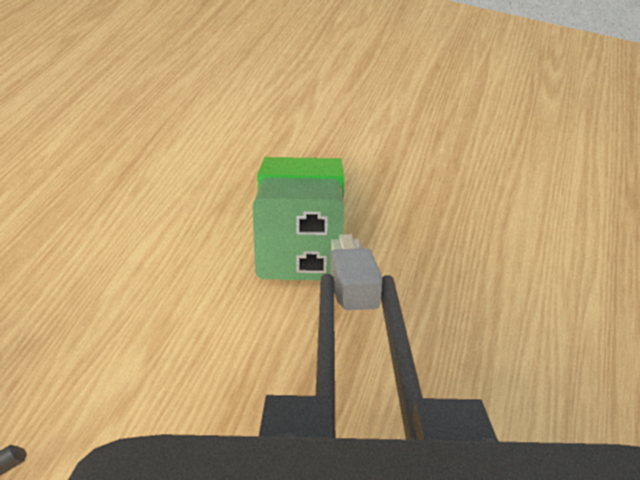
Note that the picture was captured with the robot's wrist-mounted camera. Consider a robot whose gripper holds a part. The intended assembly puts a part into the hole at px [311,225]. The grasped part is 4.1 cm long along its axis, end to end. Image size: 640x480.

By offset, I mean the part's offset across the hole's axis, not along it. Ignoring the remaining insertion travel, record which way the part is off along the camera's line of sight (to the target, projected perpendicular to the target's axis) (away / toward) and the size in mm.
Away, 2.4 mm
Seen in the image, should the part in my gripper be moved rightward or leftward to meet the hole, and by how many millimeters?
Leftward, 14.2 mm
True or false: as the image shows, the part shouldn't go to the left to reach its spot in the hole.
False
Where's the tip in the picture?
(345, 246)
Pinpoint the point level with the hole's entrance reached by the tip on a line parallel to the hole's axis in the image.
(343, 229)
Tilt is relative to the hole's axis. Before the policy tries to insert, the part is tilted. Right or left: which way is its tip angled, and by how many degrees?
Left, 5 degrees
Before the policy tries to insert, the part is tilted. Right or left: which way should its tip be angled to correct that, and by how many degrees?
Right, 5 degrees
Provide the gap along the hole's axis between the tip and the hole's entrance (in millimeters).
17.9
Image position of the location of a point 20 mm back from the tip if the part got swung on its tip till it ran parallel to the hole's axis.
(347, 268)
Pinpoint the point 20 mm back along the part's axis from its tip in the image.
(352, 268)
